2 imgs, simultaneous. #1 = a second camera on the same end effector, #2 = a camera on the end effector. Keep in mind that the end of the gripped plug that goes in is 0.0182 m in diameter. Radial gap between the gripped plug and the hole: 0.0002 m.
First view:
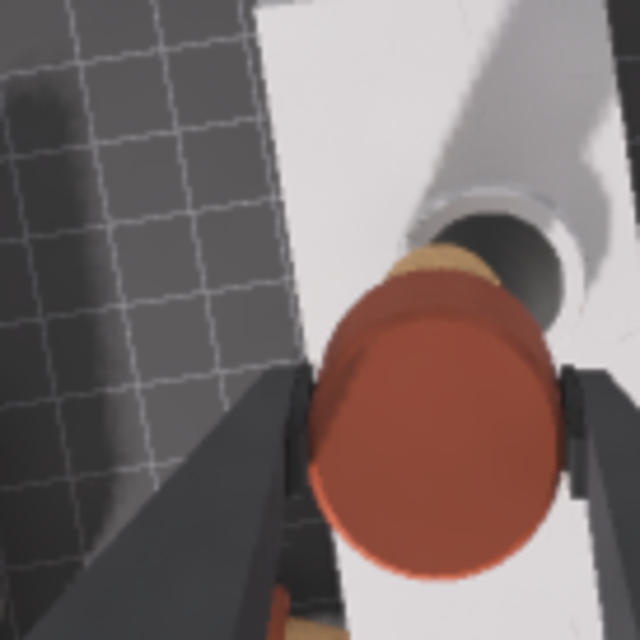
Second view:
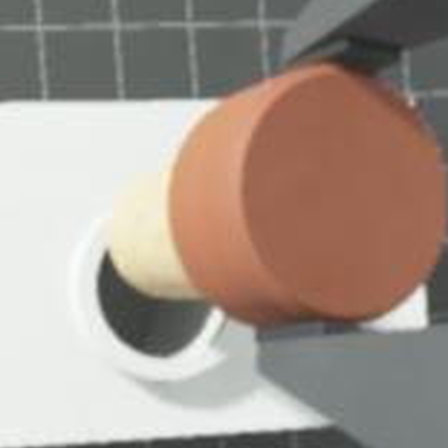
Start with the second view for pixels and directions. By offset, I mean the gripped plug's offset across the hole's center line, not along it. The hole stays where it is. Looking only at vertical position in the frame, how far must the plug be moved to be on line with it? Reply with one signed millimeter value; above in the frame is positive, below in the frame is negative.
-6.3 mm
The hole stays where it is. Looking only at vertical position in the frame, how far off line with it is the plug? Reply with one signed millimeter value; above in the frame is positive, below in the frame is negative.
+6.3 mm
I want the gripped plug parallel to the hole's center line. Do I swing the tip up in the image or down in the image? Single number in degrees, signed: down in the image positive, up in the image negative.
3.8
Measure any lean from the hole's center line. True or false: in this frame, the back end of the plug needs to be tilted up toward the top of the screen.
True
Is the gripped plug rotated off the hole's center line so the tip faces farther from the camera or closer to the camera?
Closer
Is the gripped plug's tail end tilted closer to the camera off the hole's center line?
No
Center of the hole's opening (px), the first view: x=490, y=285
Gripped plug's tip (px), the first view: x=440, y=311
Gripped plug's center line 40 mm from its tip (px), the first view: x=436, y=444
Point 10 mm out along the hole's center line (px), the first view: x=492, y=327
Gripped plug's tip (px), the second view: x=165, y=234
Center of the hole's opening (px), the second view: x=166, y=287
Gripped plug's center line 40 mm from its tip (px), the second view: x=343, y=195
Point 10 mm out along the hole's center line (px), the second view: x=187, y=281
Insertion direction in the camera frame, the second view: [-0.22, 0.03, 0.97]
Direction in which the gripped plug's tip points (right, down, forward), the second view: [-0.40, 0.02, 0.92]
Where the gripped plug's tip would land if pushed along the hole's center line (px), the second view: x=158, y=237
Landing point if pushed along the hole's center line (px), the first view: x=440, y=297
